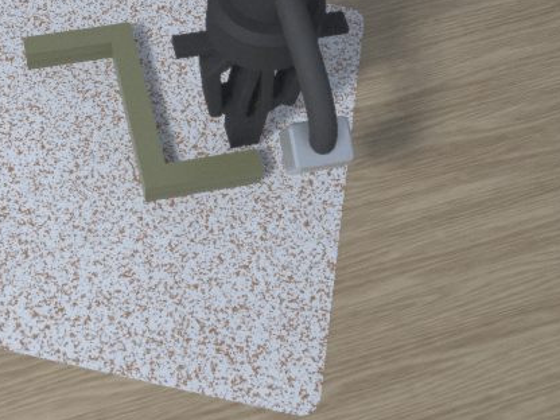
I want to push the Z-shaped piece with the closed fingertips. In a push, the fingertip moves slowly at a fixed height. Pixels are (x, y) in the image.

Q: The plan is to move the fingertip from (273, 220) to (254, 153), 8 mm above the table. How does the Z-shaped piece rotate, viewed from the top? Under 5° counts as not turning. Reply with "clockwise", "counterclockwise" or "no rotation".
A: counterclockwise
